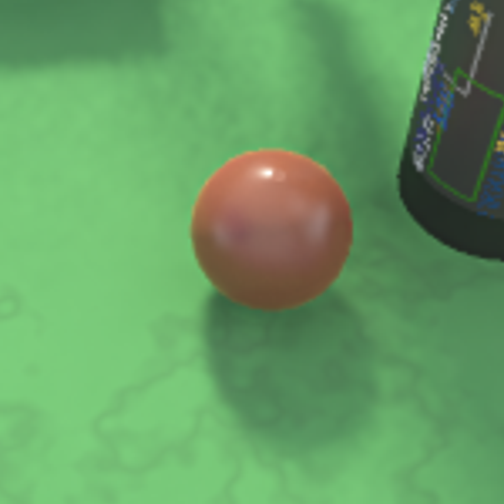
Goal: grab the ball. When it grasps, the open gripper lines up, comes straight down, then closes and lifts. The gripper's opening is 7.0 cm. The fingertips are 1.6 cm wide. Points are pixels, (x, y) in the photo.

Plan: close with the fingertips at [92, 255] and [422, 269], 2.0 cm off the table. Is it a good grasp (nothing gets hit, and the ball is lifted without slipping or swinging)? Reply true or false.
true
